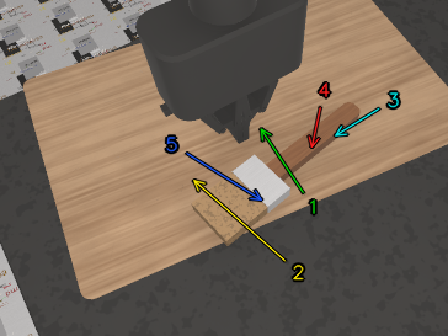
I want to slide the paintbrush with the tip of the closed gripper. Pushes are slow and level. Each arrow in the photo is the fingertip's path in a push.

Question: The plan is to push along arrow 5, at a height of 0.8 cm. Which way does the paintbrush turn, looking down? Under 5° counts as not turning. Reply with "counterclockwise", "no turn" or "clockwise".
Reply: counterclockwise
